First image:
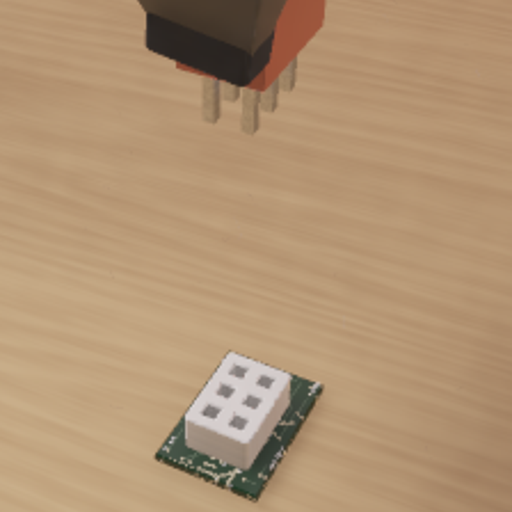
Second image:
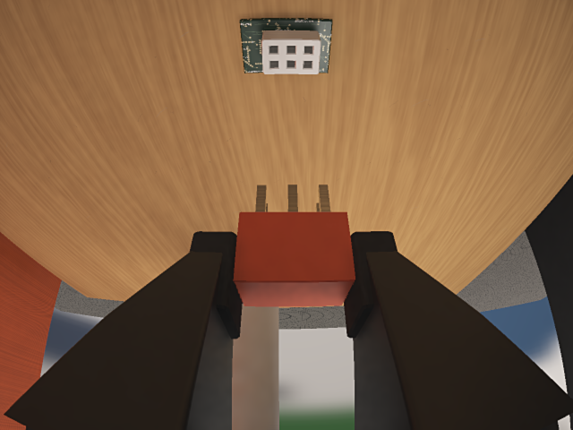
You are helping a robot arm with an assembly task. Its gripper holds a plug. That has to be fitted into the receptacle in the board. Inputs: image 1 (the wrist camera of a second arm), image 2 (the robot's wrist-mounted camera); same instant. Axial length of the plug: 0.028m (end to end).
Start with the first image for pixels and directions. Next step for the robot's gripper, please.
It's lined up and straight, so guide it straight in.
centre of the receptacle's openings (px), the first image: (238, 395)
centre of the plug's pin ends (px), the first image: (249, 103)
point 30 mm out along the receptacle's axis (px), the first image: (241, 311)
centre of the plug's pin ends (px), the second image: (292, 196)
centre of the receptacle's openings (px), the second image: (291, 57)
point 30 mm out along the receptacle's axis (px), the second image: (292, 90)
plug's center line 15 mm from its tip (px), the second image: (293, 245)
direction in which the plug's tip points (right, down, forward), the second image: [0.00, -0.83, 0.56]
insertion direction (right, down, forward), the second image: [0.00, -0.83, 0.56]
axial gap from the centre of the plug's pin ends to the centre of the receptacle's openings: 82.8 mm
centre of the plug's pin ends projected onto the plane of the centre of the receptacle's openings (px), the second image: (289, 57)
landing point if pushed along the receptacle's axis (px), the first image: (239, 394)
